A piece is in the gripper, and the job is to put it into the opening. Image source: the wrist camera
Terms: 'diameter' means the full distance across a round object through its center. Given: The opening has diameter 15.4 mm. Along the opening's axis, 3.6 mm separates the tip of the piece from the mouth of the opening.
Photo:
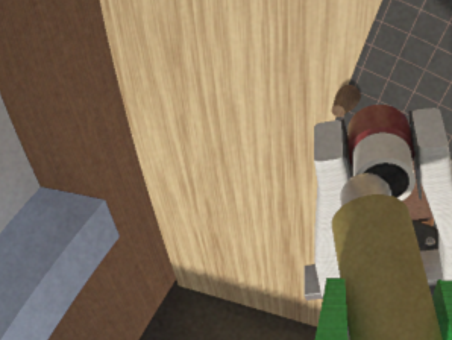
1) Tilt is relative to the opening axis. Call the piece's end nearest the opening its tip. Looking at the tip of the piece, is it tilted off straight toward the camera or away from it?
Toward
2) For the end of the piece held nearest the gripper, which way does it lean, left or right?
right
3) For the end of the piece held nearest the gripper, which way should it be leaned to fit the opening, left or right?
left
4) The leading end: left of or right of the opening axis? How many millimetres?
left, 7 mm
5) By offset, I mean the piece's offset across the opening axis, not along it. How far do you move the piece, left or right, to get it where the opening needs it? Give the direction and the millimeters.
7 mm right
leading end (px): (363, 187)
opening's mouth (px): (384, 182)
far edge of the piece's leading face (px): (364, 200)
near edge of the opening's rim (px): (383, 162)
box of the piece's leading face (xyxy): [342, 173, 383, 200]
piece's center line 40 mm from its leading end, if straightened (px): (369, 291)
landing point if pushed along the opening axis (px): (362, 180)
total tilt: 11.6°
